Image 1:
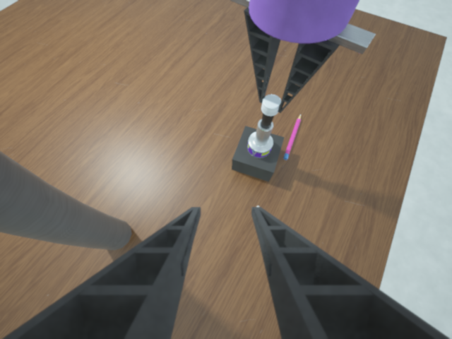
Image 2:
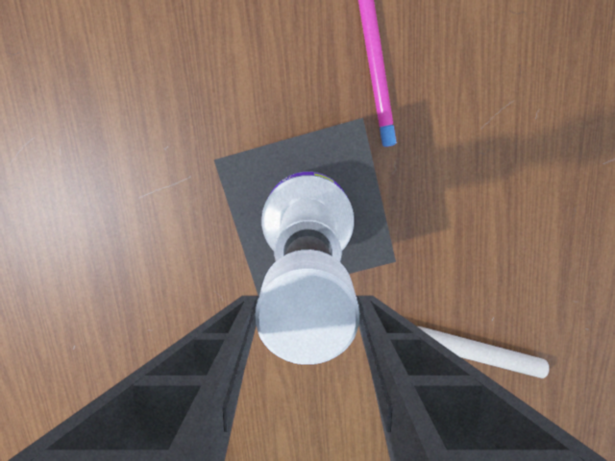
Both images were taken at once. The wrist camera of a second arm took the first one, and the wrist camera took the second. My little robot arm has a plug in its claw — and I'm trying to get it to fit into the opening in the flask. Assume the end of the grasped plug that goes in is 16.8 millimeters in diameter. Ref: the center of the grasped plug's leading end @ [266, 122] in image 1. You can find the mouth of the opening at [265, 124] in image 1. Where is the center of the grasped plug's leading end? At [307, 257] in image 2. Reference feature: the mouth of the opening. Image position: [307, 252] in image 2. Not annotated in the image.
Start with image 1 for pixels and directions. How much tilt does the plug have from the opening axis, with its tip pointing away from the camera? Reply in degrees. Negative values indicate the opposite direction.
0
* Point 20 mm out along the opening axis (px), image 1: [268, 115]
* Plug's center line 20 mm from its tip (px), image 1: [268, 113]
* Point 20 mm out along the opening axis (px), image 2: [307, 273]
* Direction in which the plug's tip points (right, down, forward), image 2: [0.00, -0.25, 0.97]
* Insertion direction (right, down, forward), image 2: [0.00, -0.24, 0.97]
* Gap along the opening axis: 5.3 mm
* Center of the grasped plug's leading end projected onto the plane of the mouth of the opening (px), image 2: [307, 253]
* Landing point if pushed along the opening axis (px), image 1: [265, 124]
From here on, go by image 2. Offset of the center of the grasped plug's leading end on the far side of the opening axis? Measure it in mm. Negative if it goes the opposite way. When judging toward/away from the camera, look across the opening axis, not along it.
0.1
